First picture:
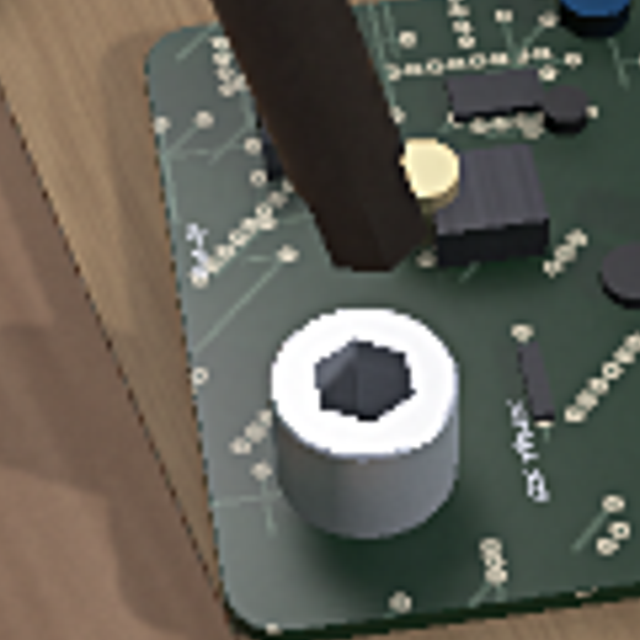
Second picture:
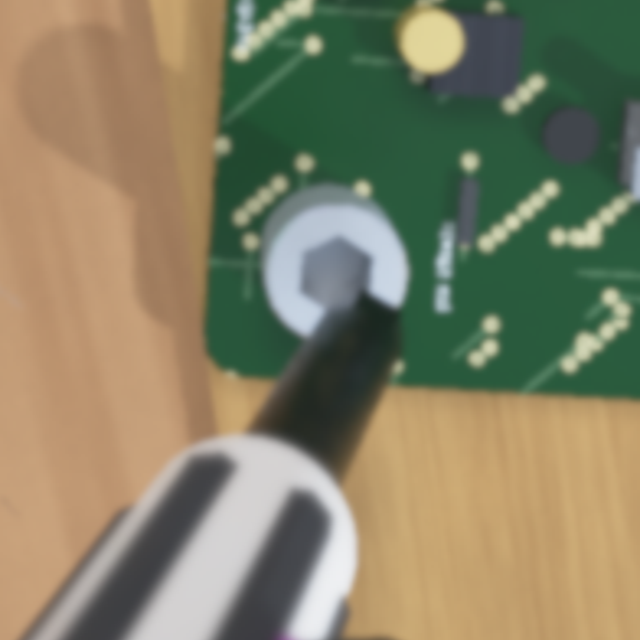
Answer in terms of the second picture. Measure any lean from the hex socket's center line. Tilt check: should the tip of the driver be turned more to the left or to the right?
left
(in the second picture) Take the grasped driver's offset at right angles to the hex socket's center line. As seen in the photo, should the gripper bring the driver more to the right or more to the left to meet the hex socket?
It should bring it more to the left.
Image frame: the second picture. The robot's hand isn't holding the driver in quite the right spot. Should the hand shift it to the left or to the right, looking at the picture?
It should shift it to the left.
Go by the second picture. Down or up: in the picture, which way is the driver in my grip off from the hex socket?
down
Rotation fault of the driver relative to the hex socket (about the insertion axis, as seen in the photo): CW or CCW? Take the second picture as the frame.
CCW
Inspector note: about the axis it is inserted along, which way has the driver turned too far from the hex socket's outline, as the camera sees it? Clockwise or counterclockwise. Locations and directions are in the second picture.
counterclockwise
